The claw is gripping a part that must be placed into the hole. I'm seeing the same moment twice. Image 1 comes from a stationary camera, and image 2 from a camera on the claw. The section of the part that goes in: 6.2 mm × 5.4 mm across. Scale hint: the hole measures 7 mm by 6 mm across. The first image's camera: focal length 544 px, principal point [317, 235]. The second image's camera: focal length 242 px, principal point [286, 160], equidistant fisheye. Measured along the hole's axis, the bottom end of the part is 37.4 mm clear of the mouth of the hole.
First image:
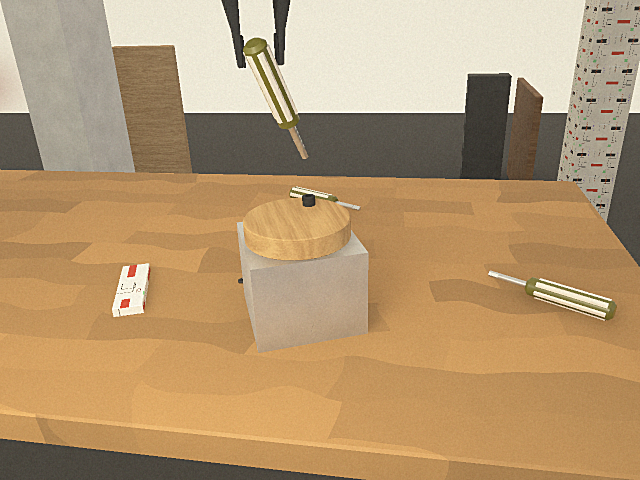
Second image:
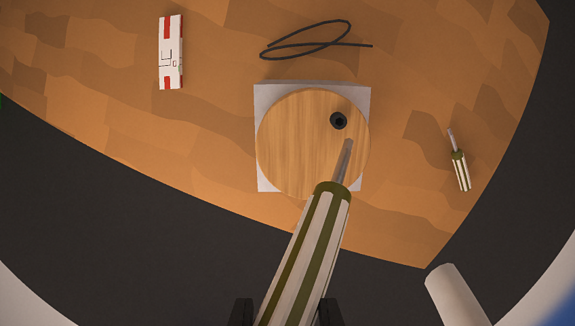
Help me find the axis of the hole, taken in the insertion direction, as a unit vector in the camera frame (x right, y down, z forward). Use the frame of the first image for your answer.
[0.04, 0.91, 0.42]

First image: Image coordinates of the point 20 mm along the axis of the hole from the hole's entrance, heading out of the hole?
[307, 174]

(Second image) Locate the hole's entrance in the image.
[339, 121]

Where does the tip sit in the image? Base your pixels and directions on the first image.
[305, 157]

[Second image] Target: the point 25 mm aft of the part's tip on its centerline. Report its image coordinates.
[340, 170]

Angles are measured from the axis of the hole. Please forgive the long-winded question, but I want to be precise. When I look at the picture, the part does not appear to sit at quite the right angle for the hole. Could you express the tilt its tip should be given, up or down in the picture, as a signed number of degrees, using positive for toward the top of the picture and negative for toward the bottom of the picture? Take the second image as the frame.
-21°

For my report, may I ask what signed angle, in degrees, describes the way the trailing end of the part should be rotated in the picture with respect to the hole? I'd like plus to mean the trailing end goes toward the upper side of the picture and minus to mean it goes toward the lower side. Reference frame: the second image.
+21°

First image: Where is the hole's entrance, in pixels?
[308, 195]

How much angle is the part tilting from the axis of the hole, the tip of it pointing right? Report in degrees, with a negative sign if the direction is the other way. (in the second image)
+21

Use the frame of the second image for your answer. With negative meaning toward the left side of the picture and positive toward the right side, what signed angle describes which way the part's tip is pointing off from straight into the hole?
+21°

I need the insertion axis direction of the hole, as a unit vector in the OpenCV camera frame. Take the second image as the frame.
[0.00, -0.37, 0.93]

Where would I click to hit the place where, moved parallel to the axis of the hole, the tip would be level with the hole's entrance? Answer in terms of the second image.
[336, 126]

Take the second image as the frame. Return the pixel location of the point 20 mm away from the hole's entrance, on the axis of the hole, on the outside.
[345, 128]

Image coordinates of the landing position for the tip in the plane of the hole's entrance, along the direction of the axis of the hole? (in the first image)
[307, 197]

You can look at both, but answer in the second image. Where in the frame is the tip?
[349, 141]

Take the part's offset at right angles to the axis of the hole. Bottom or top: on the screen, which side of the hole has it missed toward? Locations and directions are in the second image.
bottom

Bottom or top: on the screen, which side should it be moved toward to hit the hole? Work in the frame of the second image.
top

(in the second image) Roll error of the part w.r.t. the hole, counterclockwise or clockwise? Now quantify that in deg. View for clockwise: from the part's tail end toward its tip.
Hard to tell from this view: probably between 11 deg clockwise and 18 deg counterclockwise. I'd look again from closer, or from another side.

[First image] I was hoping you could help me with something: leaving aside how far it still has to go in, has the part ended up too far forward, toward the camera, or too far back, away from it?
forward

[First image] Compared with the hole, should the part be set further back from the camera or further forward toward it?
Further back

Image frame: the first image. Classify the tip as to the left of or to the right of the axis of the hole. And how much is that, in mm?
1.3 mm left

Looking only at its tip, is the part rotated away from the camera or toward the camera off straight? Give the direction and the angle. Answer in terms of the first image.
Away from the camera, 26°

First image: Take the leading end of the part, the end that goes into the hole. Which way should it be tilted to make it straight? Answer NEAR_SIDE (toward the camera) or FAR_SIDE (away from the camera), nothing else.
NEAR_SIDE
